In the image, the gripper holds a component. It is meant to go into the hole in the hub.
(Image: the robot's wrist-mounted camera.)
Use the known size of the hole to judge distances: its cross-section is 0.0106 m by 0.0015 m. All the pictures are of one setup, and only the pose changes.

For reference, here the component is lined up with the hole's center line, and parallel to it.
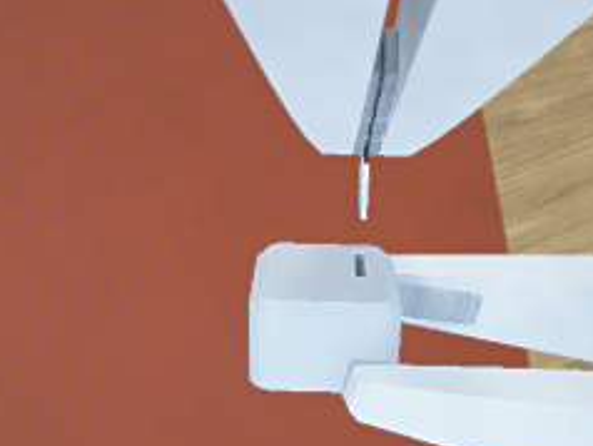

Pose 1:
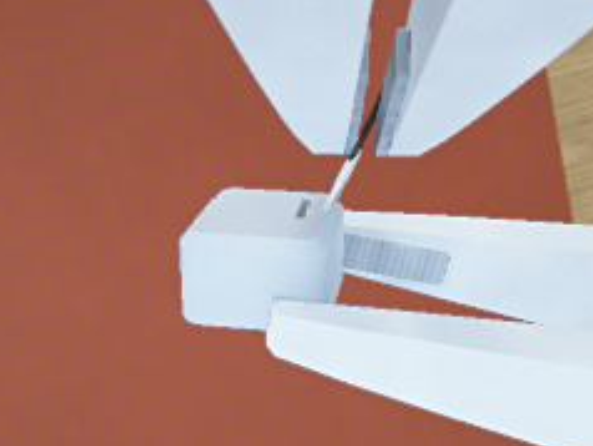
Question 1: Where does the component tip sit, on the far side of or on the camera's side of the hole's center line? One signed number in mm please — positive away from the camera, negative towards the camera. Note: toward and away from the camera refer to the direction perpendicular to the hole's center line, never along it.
-2.3
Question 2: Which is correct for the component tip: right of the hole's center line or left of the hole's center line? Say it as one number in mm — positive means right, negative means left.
4.9
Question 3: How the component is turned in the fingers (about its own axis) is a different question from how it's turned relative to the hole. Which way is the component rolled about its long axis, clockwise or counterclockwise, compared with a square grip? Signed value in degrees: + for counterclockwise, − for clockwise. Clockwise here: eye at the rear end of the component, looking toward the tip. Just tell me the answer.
-14.4
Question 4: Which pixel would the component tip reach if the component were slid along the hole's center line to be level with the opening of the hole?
(330, 212)
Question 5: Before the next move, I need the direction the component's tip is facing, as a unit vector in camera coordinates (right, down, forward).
[-0.40, 0.83, 0.39]

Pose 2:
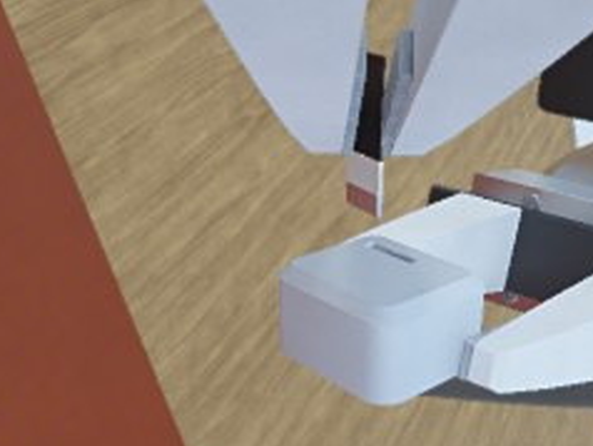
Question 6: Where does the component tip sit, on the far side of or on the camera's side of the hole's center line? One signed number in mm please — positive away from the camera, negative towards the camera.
3.6
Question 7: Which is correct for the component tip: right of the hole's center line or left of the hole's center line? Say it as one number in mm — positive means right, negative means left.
-5.1
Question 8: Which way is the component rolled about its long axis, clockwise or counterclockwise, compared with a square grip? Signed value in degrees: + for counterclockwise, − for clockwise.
30.6
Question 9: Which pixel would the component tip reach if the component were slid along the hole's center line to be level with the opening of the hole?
(362, 243)
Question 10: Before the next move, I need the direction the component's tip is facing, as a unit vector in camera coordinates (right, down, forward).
[0.00, 0.93, 0.36]

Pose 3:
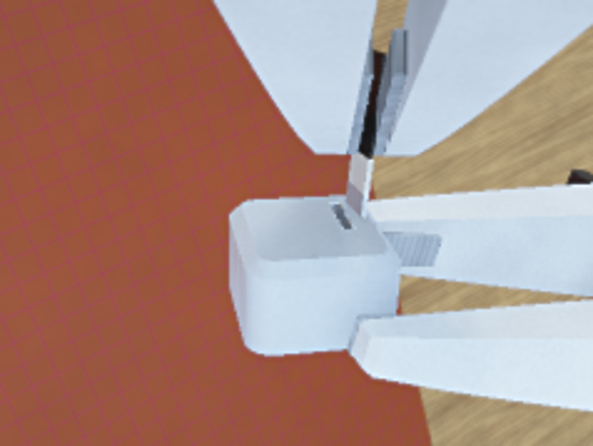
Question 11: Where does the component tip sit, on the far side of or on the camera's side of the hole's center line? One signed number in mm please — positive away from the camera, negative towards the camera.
0.9
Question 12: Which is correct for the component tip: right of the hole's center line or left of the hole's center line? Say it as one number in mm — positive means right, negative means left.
2.3
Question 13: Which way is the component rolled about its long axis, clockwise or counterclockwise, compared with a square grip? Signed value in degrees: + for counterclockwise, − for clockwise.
13.8
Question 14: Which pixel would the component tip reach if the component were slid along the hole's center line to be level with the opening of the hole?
(354, 214)
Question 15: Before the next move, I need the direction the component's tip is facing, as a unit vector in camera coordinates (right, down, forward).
[-0.11, 0.95, 0.28]

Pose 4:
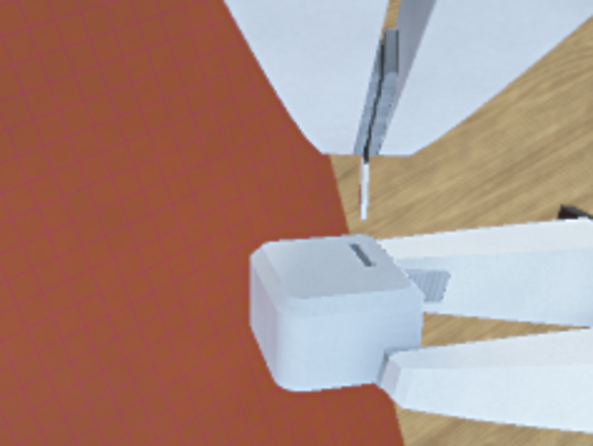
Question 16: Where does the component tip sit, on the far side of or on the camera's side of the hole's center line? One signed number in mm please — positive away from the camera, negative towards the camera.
-0.1
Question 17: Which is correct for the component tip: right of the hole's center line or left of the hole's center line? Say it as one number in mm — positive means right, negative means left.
-0.2
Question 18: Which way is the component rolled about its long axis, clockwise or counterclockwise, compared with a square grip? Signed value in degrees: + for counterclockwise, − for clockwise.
0.0
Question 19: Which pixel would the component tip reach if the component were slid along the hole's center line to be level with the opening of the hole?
(360, 253)
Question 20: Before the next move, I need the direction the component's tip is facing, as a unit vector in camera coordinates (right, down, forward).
[-0.02, 0.92, 0.38]

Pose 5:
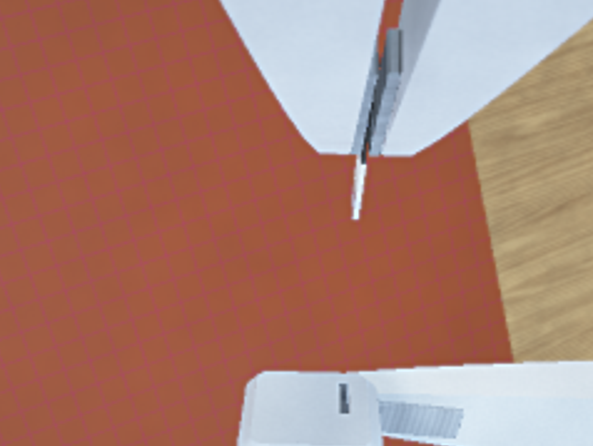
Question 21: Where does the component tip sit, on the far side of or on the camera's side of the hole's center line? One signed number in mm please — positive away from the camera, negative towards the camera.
3.3
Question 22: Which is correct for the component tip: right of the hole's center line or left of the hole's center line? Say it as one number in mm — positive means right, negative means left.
0.3
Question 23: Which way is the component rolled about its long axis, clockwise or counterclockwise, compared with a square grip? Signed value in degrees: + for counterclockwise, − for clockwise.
0.0
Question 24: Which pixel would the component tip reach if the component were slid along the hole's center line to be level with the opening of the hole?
(346, 387)
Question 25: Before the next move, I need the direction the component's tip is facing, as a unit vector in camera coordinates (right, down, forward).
[-0.11, 0.92, 0.39]

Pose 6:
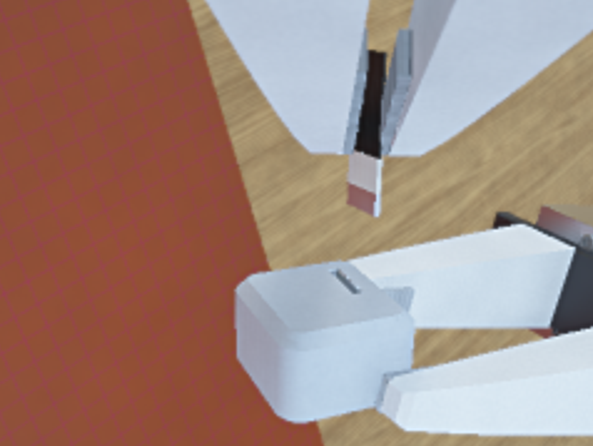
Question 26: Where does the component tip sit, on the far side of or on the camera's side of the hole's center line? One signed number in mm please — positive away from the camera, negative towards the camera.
-3.1
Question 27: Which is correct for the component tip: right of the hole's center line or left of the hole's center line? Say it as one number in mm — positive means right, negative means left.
2.4
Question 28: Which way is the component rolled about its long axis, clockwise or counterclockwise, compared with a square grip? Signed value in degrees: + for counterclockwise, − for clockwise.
26.9
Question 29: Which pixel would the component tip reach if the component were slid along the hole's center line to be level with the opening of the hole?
(358, 288)
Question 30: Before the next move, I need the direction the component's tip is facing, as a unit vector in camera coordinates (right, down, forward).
[-0.03, 0.96, 0.27]

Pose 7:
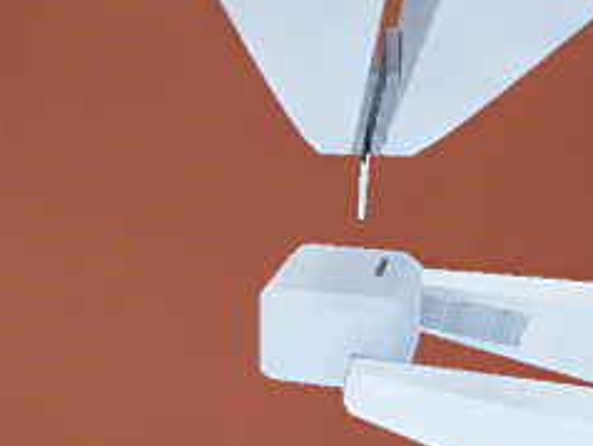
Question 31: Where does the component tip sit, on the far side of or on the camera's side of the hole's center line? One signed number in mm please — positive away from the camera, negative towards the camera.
-1.2
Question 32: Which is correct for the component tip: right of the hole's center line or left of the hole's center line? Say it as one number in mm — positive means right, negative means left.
-3.8
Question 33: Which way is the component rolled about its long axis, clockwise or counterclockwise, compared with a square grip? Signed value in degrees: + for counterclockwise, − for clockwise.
-5.4
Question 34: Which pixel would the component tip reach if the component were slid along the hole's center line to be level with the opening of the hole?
(360, 267)
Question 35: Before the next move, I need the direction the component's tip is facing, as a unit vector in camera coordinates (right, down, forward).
[-0.02, 0.92, 0.38]
